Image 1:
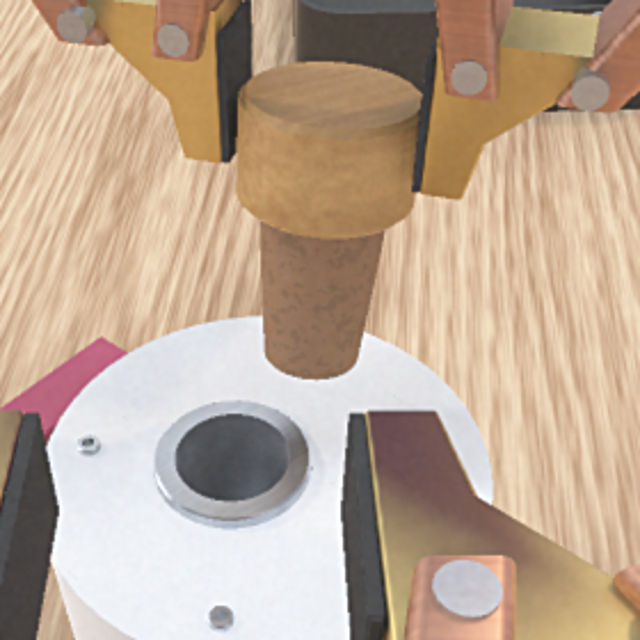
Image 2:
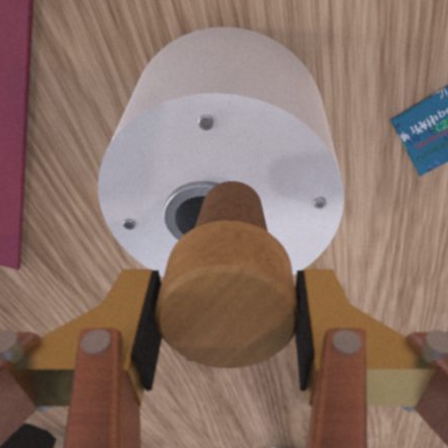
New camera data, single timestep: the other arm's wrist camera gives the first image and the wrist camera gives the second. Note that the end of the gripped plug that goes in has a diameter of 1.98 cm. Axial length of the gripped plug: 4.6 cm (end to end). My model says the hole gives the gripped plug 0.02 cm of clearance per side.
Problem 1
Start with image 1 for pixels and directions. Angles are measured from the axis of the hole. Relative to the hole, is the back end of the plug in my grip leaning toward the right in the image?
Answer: Yes

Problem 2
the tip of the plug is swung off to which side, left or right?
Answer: left

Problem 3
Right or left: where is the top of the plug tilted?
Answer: right

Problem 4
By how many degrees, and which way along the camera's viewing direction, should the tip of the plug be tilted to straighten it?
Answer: 8.4° away from the camera

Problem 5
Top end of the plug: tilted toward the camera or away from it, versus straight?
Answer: Away

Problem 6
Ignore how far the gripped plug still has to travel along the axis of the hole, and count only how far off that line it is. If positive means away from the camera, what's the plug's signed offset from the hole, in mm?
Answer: +12.0 mm

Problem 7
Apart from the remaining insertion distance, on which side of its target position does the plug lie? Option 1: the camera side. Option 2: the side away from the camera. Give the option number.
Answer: 2

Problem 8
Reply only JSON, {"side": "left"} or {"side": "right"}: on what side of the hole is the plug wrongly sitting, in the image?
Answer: {"side": "right"}

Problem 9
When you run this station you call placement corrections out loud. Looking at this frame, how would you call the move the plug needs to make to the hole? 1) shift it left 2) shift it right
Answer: 1

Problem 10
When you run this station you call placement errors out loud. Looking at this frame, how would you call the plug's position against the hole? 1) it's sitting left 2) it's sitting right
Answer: 2
